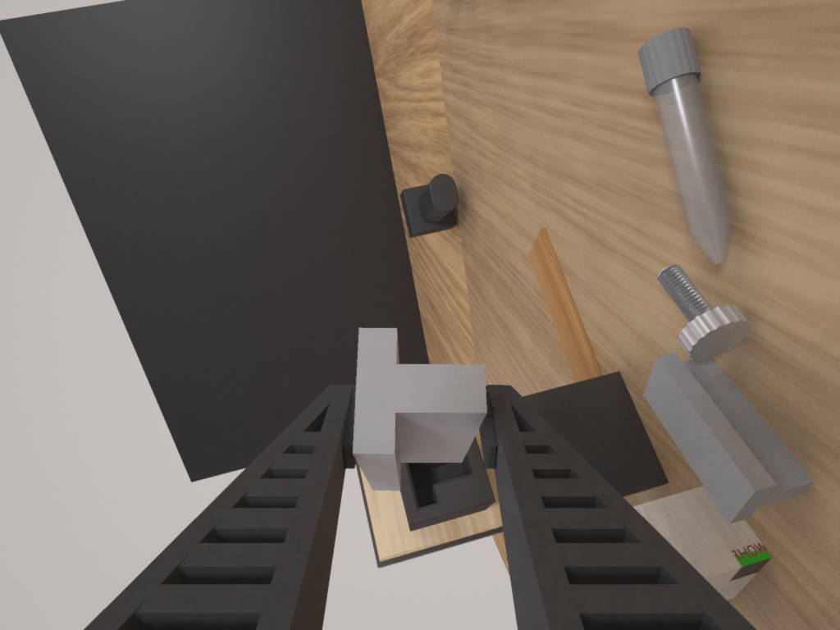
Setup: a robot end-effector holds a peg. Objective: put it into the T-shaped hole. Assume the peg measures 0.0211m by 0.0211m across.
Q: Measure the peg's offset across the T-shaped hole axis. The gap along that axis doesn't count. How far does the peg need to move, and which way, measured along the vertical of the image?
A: 5.3 mm toward the top
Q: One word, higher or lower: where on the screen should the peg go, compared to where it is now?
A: higher
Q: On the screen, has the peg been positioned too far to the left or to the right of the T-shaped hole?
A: It has been positioned too far to the left.
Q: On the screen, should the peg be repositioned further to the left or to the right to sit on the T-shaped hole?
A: It should be repositioned further to the right.
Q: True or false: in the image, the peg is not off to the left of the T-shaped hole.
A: False
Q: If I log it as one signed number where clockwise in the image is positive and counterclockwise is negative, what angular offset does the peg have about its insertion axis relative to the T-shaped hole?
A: 15°
